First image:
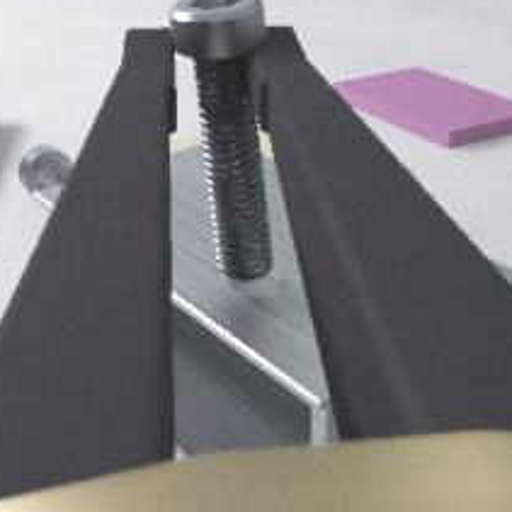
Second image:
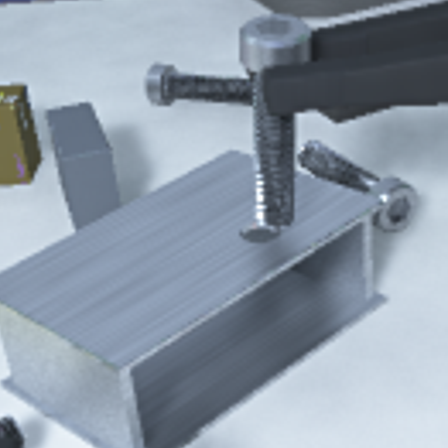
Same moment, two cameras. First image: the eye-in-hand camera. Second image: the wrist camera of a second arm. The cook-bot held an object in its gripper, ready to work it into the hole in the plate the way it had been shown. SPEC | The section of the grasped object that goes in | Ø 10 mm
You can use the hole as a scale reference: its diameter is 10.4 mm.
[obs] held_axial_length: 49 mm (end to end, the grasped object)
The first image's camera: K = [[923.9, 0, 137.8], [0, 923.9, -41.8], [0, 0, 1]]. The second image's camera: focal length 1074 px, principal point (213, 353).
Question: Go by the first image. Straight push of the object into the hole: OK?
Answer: No. Tilt the object's top 5.4° to the right and 3.9° away from the viewer, pivoting on its tip. Shift the object 2.1 mm to the right and 3.4 mm away from the viewer. Then push it straight in.
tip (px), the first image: (246, 269)
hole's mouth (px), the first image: (258, 281)
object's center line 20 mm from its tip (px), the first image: (233, 164)
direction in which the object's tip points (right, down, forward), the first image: [0.13, 0.97, 0.23]
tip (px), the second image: (274, 220)
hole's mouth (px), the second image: (260, 232)
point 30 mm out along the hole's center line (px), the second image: (250, 118)
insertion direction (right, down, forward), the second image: [0.11, 0.81, 0.58]
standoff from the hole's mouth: 4.1 mm
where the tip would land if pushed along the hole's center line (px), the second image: (275, 234)
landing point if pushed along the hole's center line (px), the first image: (246, 290)
